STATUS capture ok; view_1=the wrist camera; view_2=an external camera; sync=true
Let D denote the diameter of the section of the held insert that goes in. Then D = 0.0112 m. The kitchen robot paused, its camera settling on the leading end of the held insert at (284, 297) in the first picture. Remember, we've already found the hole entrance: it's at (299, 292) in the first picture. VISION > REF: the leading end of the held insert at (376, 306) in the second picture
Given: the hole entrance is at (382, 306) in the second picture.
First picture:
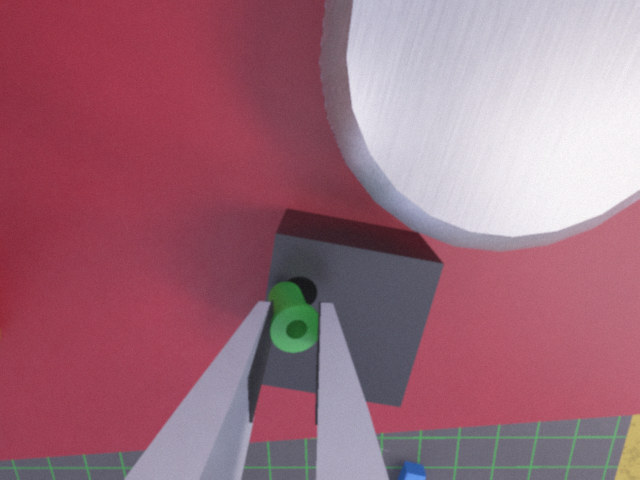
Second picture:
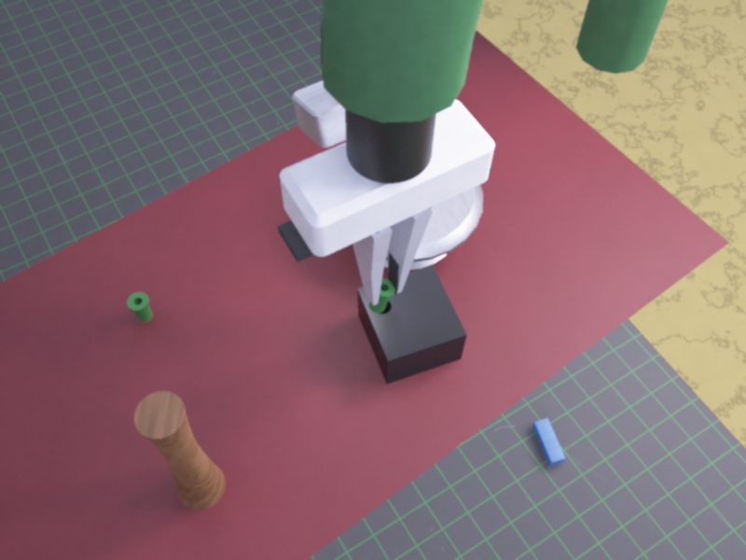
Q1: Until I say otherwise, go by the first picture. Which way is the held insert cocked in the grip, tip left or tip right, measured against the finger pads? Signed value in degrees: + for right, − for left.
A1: -15
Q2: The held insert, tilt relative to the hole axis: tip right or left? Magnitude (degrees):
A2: 15° left
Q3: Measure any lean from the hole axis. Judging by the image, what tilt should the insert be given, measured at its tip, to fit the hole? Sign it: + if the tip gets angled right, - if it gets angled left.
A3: 15°
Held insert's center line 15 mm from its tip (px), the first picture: (292, 318)
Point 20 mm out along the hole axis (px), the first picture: (295, 321)
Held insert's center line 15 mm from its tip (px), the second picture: (382, 293)
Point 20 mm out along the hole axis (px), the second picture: (383, 291)
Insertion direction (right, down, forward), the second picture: [-0.01, 0.53, 0.85]
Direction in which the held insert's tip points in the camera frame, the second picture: [-0.23, 0.61, 0.75]
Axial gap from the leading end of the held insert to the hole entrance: 4.0 mm
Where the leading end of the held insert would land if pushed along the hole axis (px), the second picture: (376, 309)
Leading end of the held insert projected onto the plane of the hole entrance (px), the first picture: (286, 291)
